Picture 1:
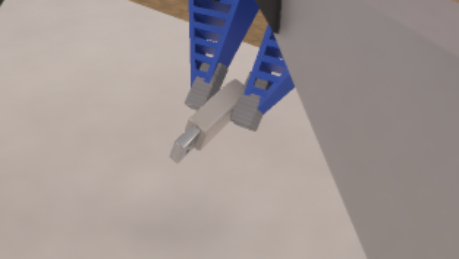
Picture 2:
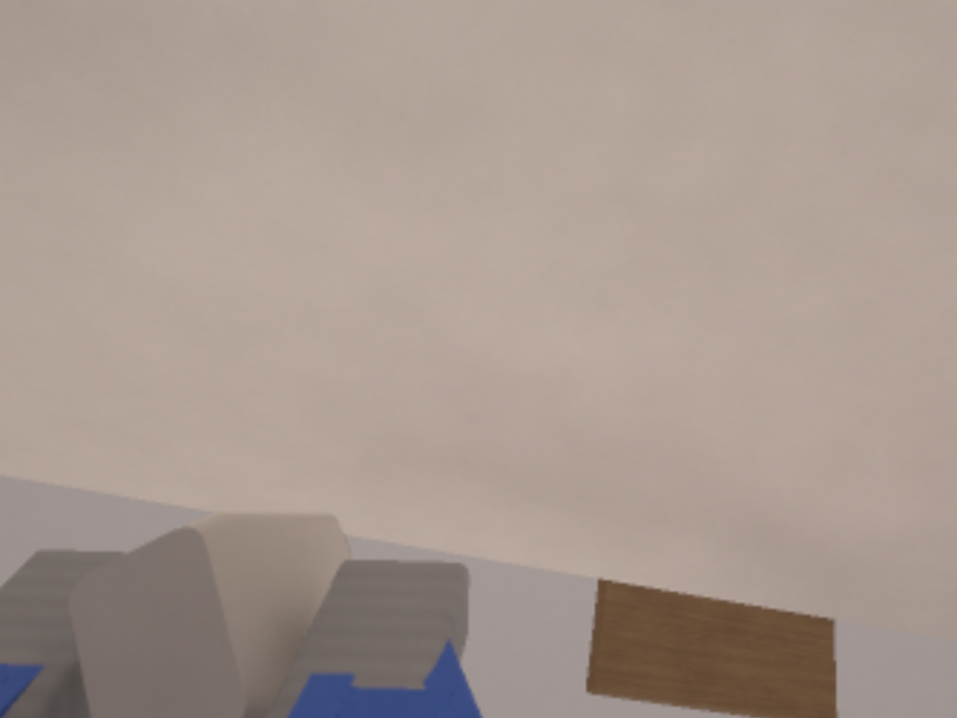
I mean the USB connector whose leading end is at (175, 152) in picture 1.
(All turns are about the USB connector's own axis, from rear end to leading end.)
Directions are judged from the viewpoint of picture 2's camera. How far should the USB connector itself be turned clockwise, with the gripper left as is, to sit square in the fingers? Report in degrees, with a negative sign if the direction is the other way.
28
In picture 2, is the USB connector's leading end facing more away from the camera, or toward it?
away
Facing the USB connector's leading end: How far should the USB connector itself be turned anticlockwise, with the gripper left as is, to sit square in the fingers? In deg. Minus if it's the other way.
28
